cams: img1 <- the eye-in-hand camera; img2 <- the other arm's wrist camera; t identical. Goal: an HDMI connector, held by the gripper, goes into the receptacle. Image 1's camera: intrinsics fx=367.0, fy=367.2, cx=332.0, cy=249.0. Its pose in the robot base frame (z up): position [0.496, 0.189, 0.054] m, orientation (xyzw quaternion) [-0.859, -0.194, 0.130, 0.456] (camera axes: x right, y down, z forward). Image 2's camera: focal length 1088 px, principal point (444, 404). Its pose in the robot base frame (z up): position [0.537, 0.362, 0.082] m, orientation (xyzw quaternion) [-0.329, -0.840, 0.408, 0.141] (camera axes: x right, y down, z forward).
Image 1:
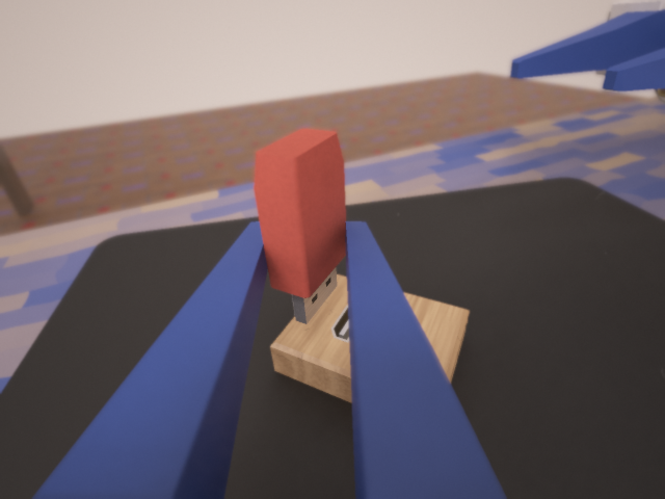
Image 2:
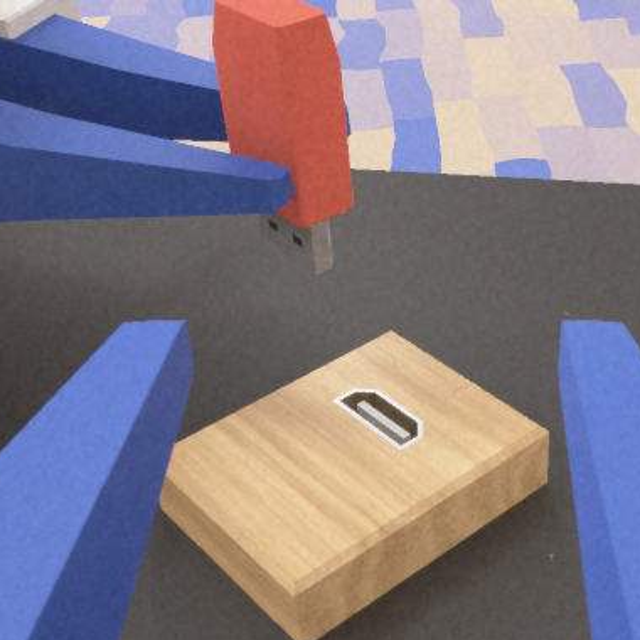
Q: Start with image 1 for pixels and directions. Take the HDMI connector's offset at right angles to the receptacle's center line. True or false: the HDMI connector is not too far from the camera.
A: True

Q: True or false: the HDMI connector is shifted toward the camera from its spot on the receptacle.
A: True

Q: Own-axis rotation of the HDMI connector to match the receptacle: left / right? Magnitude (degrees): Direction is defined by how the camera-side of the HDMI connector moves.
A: right, 1 deg
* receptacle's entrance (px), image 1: (349, 319)
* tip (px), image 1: (314, 302)
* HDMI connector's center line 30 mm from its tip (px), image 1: (302, 177)
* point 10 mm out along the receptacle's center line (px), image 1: (348, 293)
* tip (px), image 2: (301, 252)
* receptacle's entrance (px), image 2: (382, 415)
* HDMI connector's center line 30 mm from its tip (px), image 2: (275, 55)
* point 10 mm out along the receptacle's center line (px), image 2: (378, 362)
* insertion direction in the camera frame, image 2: [0.03, 0.78, 0.63]
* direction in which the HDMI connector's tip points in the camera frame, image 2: [0.03, 0.78, 0.63]
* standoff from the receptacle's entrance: 20.8 mm
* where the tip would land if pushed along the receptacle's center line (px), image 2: (316, 365)
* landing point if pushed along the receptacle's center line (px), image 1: (320, 363)

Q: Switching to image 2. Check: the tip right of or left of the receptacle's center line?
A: left

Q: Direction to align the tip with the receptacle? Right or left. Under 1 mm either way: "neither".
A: right

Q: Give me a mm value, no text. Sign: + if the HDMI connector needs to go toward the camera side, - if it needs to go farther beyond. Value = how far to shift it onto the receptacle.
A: 14.5

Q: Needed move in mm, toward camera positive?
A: 14.5 mm
